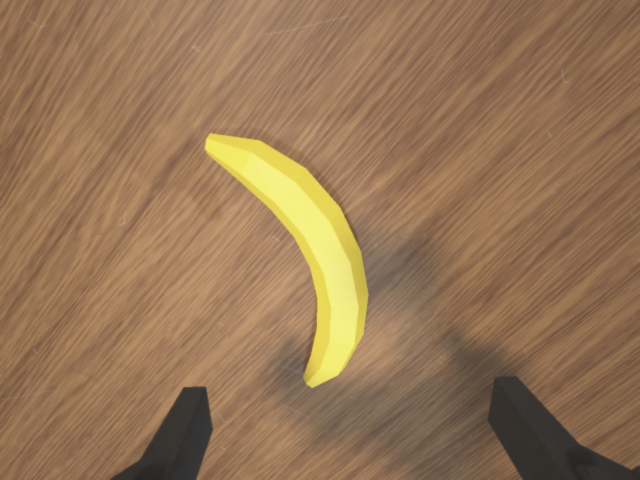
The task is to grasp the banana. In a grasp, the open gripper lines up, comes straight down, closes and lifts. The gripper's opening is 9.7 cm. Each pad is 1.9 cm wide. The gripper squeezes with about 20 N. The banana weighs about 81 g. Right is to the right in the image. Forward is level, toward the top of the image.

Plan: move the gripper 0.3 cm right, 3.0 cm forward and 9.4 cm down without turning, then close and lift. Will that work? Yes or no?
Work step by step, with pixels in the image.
Open fingertips: [257, 240] and [424, 235]
Their height above the table: 0.7 cm
Way in: clear.
The fingers overlap it by 1.9 cm from their tips.
Width at the pads: 3.7 cm
Once gripped, the pads press on it head-on.
Weight: about 81 g
Center of mass: [317, 264], 1.5 cm horizontally from the middle of where it's gripped
The pads can hold that.
Answer: Yes
